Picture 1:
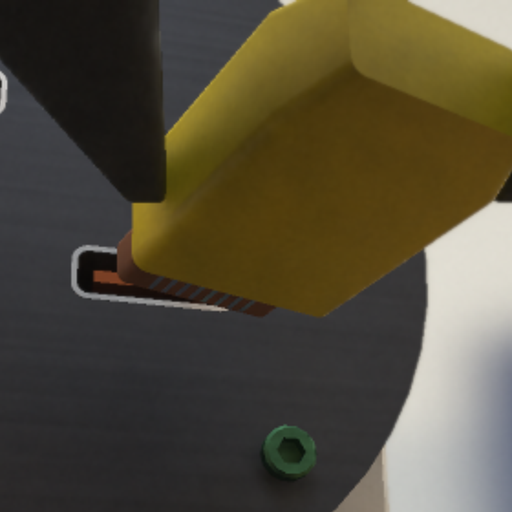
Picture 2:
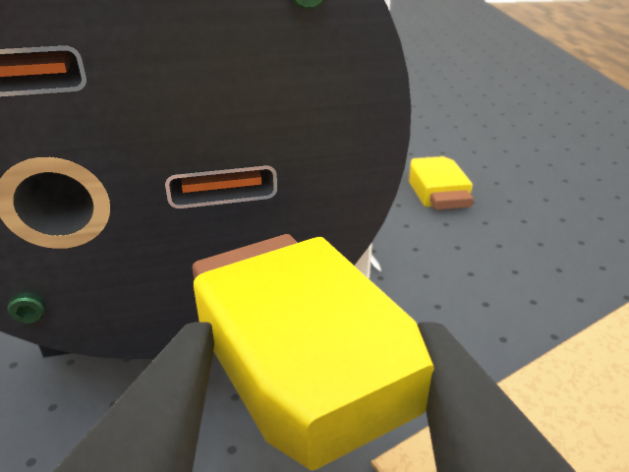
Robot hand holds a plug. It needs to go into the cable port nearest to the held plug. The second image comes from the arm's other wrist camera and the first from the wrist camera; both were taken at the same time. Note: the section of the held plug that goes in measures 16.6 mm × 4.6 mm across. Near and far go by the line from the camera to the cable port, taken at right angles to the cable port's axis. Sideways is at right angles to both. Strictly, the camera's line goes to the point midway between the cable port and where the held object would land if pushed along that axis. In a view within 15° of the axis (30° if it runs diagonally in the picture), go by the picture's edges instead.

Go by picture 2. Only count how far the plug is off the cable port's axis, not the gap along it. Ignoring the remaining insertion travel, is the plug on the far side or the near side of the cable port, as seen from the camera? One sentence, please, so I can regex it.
It is on the far side.
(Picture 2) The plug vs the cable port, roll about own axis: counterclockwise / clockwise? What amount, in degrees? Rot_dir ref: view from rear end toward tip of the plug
0.0°
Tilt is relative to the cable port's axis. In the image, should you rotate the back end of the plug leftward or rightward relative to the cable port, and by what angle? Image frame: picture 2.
Leftward, 17.0°
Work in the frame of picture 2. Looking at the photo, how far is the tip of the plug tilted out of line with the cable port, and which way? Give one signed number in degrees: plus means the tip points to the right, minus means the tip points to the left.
-17.0°
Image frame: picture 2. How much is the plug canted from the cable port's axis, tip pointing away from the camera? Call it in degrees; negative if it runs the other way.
+0.9
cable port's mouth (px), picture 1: [155, 278]
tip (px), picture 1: [193, 281]
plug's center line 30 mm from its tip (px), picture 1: [392, 105]
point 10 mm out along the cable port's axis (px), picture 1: [172, 234]
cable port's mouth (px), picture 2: [222, 187]
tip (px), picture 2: [243, 258]
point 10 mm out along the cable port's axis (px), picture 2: [228, 218]
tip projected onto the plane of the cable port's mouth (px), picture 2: [235, 217]
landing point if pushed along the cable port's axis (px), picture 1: [169, 331]
